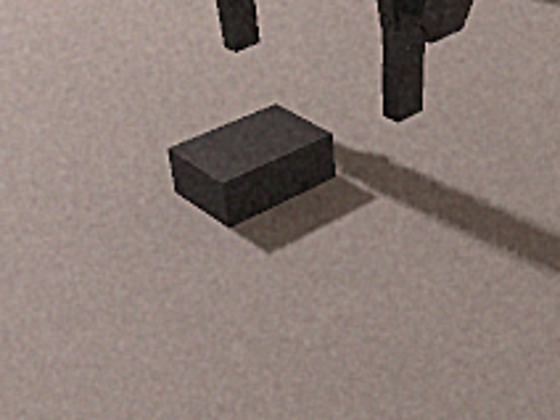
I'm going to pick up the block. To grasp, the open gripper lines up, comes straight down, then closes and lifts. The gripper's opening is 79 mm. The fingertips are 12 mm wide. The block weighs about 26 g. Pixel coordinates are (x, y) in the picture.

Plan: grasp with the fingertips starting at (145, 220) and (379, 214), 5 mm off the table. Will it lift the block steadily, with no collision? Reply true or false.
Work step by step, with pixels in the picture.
Way in: clear.
The fingers overlap it by 13 mm from their tips.
They meet a corner or a slope.
That's too steep for friction to hold.
Answer: false
